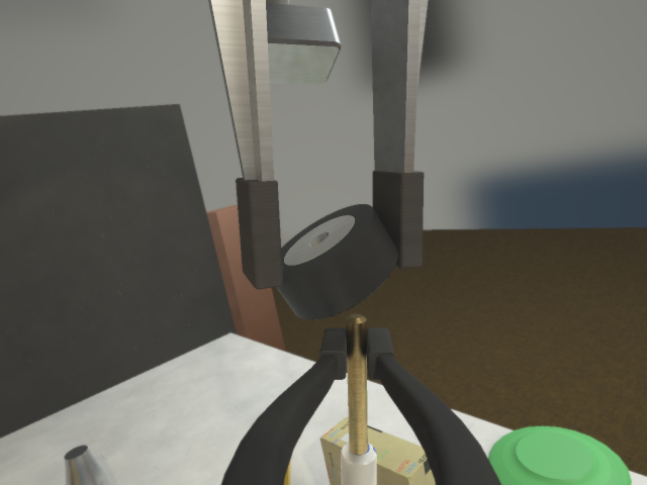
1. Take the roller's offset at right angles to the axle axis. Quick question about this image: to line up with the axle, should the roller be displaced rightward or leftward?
It should be displaced rightward.
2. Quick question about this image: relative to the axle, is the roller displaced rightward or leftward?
It's displaced leftward.
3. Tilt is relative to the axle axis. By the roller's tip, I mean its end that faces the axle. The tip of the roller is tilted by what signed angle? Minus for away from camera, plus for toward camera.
-10.9°
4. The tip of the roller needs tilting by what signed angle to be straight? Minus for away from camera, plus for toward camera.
+10.9°
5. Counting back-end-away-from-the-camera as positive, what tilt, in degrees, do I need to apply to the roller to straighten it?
10.9 degrees
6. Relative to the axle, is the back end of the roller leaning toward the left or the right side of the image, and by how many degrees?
Toward the left side, 28.6 degrees
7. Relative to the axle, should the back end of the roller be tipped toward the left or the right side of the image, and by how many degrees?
Toward the right side, 28.6 degrees
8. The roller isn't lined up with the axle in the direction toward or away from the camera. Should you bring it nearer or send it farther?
Nearer
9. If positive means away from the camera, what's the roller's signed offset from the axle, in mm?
+8.6 mm
